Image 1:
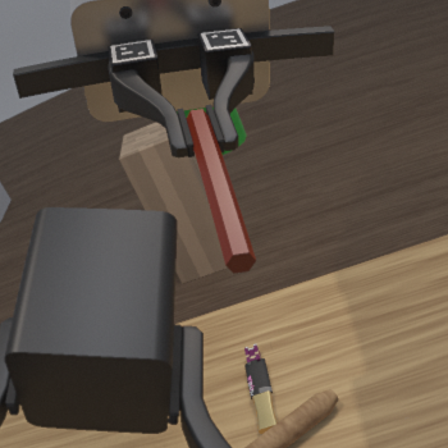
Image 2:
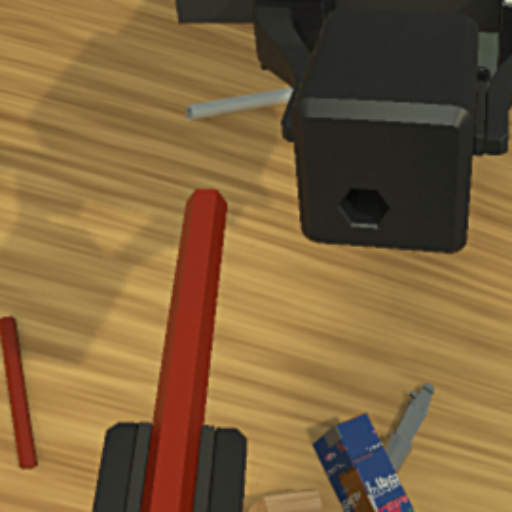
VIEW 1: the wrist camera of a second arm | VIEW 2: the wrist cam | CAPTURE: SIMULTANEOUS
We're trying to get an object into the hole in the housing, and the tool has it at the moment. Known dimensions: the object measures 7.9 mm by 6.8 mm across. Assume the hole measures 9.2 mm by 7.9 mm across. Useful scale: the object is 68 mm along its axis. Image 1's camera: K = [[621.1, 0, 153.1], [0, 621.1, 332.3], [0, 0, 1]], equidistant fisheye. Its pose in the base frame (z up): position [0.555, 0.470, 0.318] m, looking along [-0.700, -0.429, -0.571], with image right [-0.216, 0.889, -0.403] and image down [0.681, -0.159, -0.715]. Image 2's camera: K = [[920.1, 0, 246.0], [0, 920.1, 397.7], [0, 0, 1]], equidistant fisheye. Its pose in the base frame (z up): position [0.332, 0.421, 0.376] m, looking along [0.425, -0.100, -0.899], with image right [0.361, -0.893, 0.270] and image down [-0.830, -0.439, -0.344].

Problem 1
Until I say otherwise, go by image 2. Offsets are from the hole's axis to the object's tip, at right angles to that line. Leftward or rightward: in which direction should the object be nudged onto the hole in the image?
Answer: Rightward
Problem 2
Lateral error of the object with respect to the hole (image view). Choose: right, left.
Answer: Left
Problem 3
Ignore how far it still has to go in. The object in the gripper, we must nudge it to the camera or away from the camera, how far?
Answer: To the camera, 9 mm.
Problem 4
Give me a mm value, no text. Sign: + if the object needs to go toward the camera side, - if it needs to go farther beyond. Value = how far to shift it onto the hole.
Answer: 9
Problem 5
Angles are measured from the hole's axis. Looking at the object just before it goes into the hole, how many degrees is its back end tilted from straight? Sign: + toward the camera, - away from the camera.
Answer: -2°
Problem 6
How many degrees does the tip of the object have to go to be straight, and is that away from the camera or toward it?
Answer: 2°, away from the camera
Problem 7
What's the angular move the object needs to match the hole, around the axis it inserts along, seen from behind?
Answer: 7 degrees counterclockwise
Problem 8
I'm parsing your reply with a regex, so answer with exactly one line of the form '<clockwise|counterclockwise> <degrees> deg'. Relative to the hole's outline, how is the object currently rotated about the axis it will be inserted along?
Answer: clockwise 7 deg
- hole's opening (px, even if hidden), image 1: (123, 264)
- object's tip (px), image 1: (241, 263)
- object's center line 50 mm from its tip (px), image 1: (206, 149)
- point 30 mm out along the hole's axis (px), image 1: (131, 182)
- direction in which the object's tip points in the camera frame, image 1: [0.11, 0.78, -0.62]
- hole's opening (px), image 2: (364, 208)
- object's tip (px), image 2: (207, 202)
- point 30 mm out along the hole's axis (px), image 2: (339, 320)
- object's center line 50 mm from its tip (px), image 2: (178, 420)
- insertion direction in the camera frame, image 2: [0.22, -0.74, 0.63]
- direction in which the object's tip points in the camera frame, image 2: [0.06, -0.80, 0.60]
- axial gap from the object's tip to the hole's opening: 2 mm
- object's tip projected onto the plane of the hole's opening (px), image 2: (209, 197)
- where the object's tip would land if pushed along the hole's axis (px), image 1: (241, 268)
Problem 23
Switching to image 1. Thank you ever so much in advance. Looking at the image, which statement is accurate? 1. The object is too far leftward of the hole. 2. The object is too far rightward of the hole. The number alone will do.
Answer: 2
